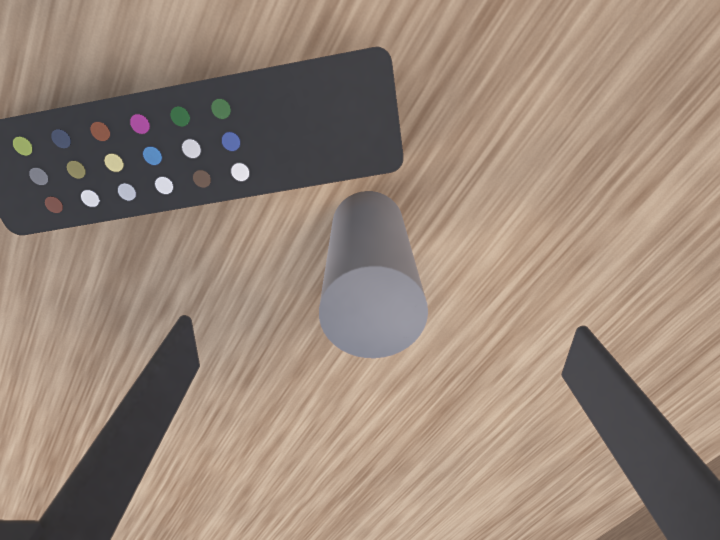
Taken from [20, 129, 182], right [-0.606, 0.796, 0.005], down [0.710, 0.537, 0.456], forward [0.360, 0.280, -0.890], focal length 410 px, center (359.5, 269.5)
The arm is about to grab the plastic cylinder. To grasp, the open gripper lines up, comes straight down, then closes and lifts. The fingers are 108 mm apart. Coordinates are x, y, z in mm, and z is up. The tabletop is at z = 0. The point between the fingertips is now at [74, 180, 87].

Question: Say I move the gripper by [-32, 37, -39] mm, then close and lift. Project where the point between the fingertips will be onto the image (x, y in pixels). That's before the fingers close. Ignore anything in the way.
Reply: [509, 274]

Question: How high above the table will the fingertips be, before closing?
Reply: 48 mm

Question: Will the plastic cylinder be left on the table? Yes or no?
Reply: Yes

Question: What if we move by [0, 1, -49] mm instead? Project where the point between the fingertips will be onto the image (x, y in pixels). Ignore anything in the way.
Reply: [379, 272]

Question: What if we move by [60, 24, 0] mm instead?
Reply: [331, 488]

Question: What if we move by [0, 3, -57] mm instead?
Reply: [381, 265]

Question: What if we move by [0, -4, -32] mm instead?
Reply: [369, 285]

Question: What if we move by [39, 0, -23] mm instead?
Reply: [314, 376]

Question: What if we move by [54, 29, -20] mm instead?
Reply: [353, 437]

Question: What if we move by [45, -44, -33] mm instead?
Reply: [209, 312]

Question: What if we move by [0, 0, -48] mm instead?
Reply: [376, 271]
